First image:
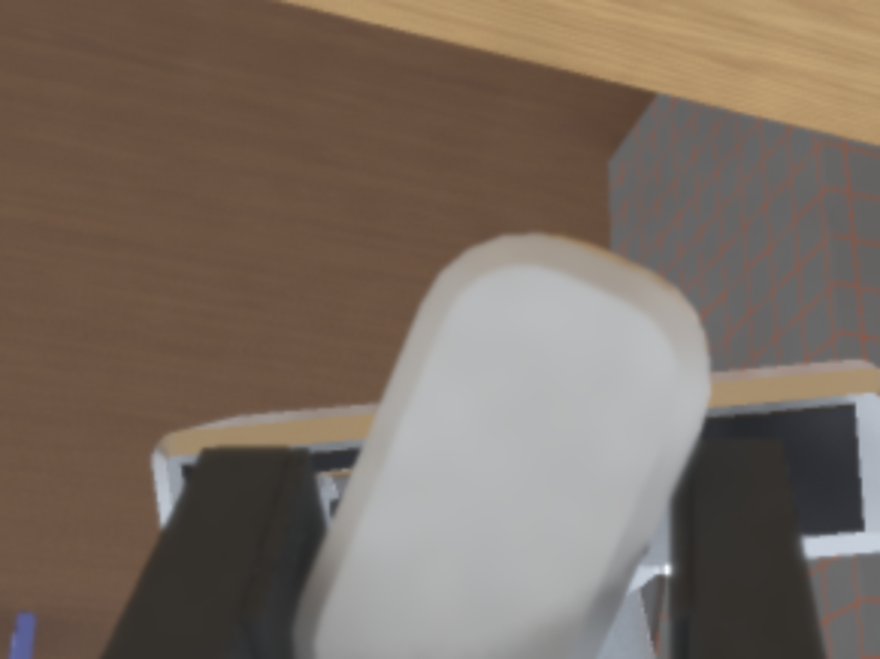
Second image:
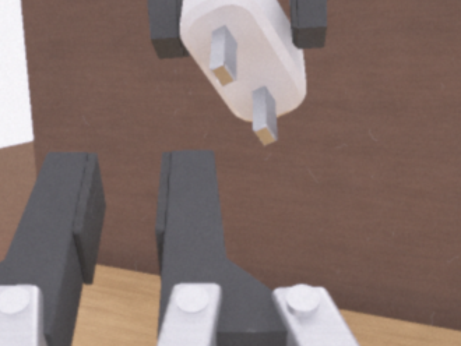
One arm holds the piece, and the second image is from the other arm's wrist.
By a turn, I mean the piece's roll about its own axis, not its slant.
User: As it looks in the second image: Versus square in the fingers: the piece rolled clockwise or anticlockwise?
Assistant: Anticlockwise

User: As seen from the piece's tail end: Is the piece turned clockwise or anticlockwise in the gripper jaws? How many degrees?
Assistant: Clockwise, 25 degrees

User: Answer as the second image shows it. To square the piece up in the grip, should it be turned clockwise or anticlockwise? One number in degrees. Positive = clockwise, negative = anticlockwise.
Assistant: 25

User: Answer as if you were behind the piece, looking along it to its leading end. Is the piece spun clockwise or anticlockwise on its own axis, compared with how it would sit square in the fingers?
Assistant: Clockwise
